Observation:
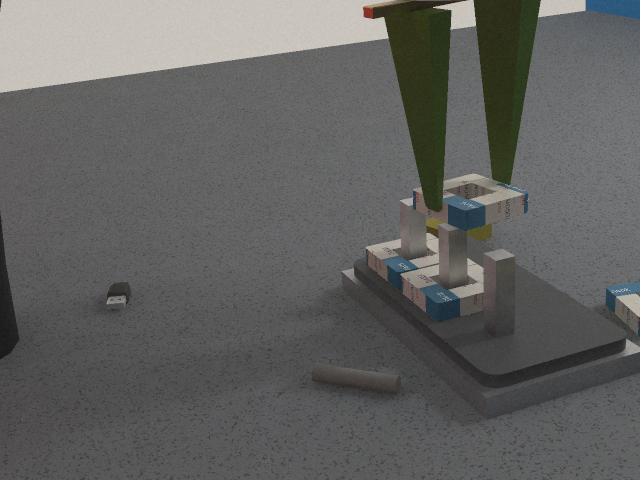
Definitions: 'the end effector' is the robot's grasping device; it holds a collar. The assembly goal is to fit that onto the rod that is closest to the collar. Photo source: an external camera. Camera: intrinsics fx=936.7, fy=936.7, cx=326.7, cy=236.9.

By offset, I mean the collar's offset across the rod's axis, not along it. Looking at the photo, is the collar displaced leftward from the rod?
No
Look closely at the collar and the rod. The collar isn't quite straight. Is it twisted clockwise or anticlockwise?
anticlockwise
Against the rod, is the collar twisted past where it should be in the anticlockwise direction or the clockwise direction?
anticlockwise
